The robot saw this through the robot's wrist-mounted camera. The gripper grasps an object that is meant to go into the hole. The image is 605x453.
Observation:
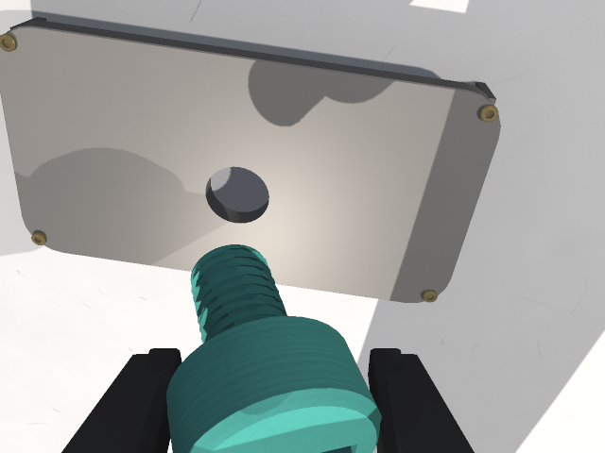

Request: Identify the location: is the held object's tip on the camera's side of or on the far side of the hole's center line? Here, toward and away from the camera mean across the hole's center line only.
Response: Camera's side
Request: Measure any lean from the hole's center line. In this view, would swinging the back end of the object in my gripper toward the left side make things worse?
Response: No
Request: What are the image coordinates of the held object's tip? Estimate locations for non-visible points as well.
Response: (229, 273)
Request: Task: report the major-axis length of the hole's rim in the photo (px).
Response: 65 px
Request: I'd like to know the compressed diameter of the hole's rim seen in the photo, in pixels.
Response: 55 px
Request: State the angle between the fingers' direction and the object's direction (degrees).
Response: 17.5°
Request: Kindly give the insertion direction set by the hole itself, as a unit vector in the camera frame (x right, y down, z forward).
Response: [0.08, -0.52, 0.85]
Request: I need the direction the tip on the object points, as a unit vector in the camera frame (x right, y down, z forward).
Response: [-0.30, -0.58, 0.76]
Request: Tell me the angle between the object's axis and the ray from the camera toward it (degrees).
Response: 42.5°
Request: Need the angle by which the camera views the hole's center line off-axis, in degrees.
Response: 30.5°
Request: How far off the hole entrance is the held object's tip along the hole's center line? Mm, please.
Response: 46.8 mm
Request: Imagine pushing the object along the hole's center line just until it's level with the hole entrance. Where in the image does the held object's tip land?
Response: (256, 187)
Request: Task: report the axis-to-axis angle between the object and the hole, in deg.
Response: 22.4°
